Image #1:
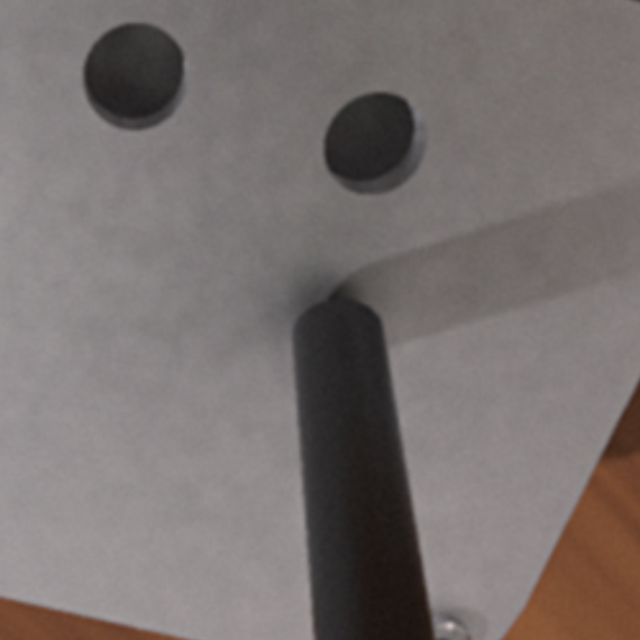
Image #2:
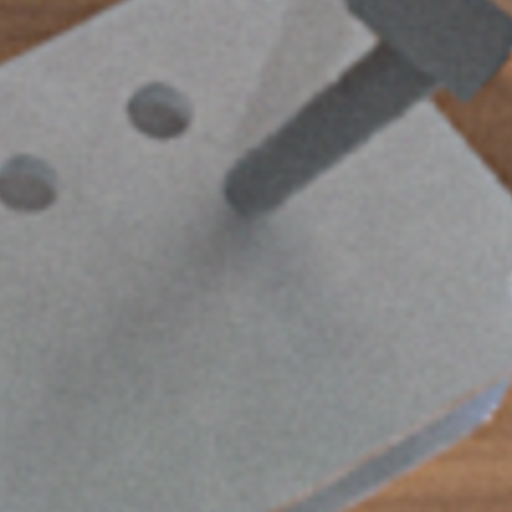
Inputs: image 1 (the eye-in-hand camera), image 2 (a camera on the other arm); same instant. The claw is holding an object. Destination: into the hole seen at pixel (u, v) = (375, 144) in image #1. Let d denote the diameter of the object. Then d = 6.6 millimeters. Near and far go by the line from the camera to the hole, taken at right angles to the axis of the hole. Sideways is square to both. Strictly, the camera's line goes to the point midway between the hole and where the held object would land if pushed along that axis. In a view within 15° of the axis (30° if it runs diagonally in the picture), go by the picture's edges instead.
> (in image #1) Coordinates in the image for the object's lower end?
[337, 336]
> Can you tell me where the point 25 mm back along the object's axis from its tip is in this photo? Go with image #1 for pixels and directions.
[368, 595]
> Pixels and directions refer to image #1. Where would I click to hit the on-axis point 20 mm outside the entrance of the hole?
[447, 230]
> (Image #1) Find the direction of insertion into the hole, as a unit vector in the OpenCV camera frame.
[0.00, -0.45, 0.89]
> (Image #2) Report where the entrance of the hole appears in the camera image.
[159, 111]
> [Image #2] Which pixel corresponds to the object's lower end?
[253, 187]
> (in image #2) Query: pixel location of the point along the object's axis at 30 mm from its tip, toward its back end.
[377, 90]
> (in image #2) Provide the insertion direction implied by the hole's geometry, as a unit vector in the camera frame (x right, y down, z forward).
[-0.02, 0.40, 0.91]
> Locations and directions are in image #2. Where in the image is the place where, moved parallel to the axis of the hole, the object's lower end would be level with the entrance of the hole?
[249, 197]
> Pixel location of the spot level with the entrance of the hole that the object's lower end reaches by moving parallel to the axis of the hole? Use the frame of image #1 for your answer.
[332, 326]
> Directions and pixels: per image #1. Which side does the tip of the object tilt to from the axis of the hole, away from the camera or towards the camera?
Towards
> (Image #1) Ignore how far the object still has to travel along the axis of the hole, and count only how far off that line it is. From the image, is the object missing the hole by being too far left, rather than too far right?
Yes
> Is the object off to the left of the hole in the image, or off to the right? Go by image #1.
It's off to the left.
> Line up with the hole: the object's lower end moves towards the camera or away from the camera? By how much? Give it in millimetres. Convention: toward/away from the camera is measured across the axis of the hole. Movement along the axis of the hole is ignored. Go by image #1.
Towards, 10 mm
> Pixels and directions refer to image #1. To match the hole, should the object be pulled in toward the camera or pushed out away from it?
Pulled in
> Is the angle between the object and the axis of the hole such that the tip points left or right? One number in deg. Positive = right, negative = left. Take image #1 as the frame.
12
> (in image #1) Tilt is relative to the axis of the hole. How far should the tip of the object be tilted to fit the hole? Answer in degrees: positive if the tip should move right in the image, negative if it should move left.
-12°
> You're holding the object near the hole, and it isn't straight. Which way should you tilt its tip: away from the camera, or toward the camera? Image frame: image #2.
toward
